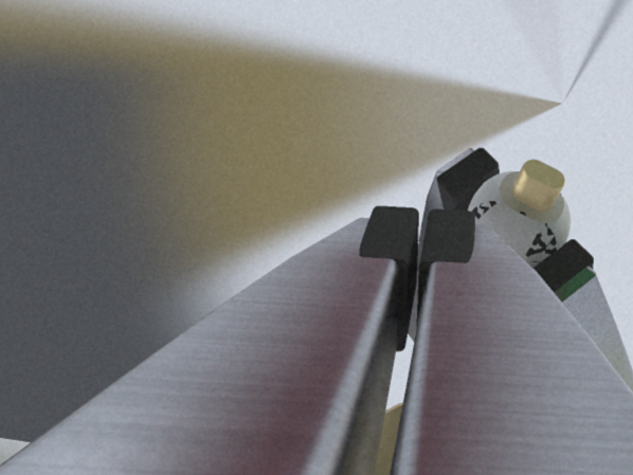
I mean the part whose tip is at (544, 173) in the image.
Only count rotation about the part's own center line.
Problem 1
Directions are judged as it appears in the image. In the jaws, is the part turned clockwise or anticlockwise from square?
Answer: anticlockwise
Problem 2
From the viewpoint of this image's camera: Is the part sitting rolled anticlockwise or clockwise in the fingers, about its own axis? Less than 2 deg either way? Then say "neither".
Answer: anticlockwise
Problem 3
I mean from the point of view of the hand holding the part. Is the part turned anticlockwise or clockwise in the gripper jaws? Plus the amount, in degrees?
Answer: clockwise, 29 deg
